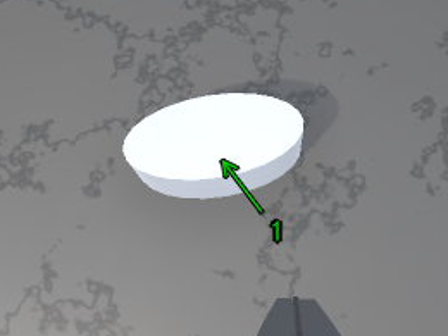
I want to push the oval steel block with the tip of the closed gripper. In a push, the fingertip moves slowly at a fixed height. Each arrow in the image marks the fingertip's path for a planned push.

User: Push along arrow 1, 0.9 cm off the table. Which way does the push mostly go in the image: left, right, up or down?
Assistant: up

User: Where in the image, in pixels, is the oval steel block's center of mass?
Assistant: (217, 147)

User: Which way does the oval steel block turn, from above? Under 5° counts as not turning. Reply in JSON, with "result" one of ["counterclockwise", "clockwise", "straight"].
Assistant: {"result": "straight"}
